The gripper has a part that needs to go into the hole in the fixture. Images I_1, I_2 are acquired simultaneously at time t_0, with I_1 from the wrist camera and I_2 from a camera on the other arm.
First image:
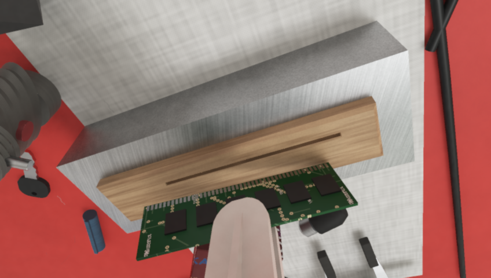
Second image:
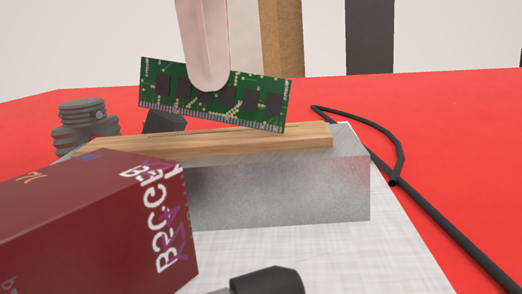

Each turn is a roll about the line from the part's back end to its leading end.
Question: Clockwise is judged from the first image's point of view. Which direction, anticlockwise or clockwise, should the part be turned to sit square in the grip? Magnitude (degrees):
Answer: Anticlockwise, 13°
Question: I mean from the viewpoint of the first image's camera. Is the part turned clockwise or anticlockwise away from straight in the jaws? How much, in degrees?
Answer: Clockwise, 13°
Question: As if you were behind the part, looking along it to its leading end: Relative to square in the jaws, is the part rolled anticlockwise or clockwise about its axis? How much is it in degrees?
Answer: Clockwise, 13°
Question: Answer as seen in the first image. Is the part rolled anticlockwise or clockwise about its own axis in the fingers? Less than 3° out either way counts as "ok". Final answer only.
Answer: Clockwise
